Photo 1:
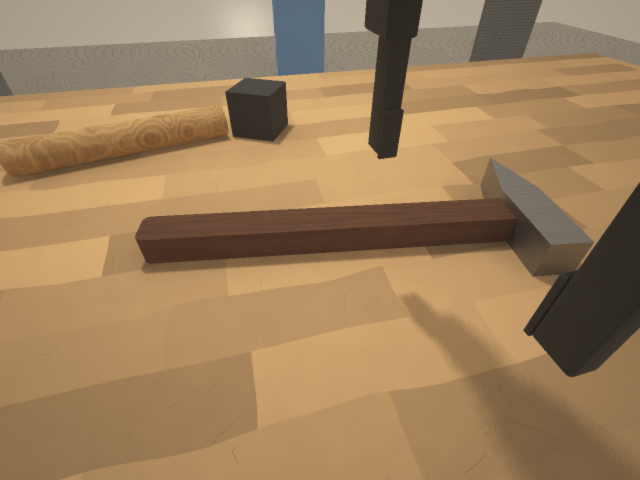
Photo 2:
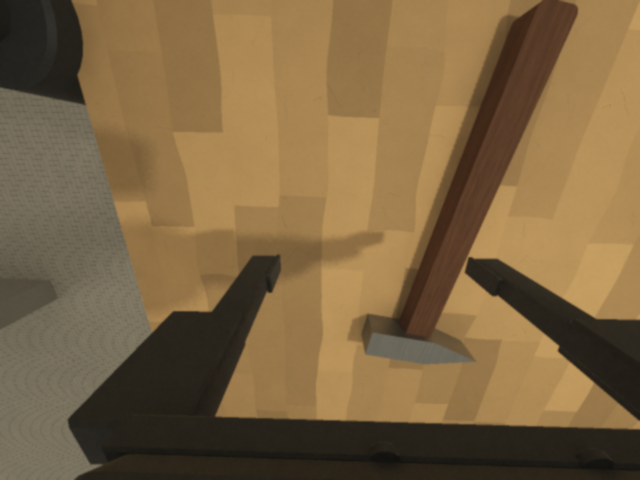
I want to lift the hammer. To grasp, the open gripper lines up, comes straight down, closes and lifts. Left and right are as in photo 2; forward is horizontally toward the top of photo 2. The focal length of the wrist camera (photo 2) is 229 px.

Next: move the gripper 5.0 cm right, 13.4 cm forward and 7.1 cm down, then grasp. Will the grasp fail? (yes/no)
yes

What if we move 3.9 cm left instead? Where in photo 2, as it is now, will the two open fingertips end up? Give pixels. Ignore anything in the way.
(214, 261) and (396, 263)

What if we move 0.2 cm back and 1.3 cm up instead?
(276, 277) and (479, 280)
